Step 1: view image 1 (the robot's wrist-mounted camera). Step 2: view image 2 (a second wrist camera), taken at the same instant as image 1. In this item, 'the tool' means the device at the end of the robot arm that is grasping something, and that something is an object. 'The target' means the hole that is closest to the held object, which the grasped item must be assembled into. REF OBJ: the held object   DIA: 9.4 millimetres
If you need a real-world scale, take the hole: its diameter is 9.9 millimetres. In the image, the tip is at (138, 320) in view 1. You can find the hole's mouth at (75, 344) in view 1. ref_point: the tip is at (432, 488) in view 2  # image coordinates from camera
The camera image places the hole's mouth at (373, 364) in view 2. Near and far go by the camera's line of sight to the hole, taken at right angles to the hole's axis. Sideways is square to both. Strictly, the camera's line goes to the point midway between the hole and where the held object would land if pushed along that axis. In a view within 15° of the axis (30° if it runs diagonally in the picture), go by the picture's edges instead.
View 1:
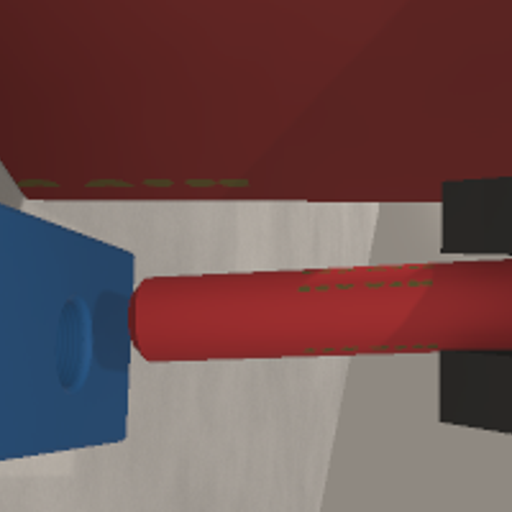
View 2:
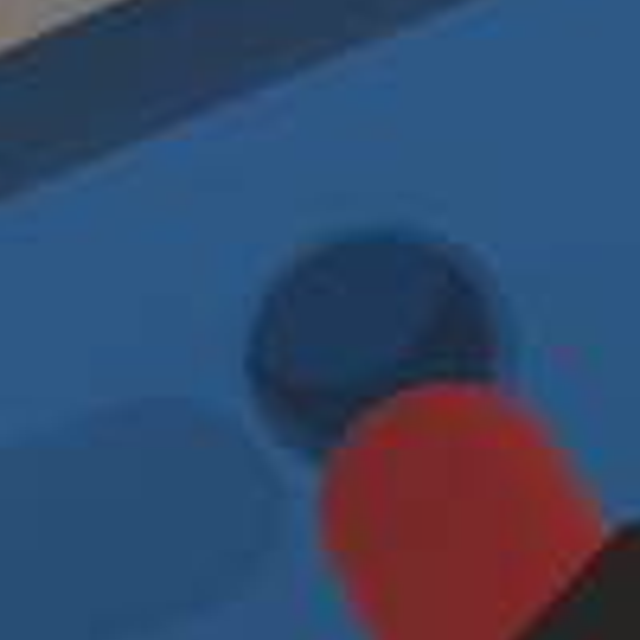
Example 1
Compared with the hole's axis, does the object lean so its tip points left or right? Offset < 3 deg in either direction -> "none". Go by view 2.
none

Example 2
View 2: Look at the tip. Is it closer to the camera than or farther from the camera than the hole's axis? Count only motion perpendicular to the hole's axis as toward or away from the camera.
farther

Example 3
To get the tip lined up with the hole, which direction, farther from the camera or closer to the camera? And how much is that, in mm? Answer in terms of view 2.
2.9 mm closer

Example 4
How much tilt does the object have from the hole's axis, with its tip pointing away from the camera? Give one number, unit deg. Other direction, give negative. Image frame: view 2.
-4

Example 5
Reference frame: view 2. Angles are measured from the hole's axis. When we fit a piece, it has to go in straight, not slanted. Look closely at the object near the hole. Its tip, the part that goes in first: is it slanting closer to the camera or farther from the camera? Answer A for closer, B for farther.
A
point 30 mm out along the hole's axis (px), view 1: (339, 352)
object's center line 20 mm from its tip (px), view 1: (315, 312)
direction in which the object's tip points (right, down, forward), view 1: [-0.98, 0.05, 0.21]
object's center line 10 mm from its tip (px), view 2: (491, 591)
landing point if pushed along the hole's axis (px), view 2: (403, 427)
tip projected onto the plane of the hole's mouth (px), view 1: (75, 318)
